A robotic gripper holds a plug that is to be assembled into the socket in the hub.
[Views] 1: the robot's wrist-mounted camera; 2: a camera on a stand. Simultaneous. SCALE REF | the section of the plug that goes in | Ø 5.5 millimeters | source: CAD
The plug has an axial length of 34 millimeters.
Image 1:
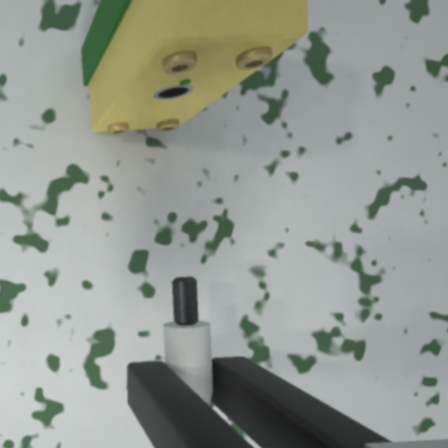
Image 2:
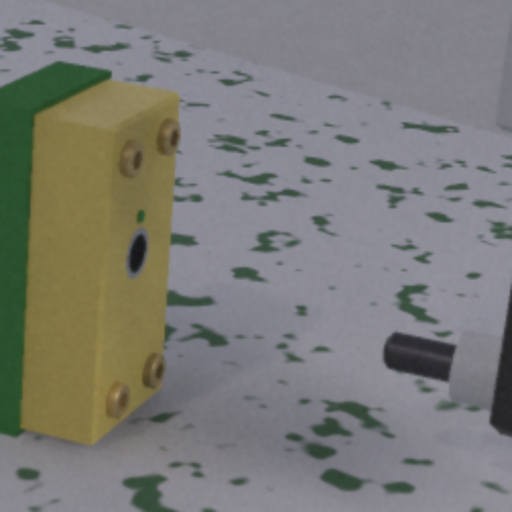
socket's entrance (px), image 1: (173, 92)
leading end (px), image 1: (184, 277)
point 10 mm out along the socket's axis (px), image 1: (175, 143)
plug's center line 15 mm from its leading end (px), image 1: (187, 340)
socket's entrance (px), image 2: (137, 253)
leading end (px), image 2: (387, 349)
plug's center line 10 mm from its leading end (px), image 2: (453, 363)
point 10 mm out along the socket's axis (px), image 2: (199, 266)
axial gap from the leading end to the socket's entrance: 38.5 mm
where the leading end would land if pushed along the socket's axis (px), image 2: (145, 295)
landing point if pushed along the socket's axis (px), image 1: (176, 104)

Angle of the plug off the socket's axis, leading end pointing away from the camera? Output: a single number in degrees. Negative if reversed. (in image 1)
0

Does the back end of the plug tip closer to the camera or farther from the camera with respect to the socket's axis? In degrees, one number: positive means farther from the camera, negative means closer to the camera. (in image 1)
0

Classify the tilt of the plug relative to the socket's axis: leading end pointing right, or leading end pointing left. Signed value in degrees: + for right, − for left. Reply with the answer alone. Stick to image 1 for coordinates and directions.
0

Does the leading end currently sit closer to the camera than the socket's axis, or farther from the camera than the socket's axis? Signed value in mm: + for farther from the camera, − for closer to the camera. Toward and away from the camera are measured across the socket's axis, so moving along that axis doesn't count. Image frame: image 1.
8.9

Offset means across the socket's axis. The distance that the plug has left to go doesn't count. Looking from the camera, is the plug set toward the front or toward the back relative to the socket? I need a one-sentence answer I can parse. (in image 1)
It is set toward the back.

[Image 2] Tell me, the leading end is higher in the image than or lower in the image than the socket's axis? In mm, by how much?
5.9 mm lower

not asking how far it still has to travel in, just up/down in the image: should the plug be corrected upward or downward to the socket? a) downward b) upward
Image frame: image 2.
b
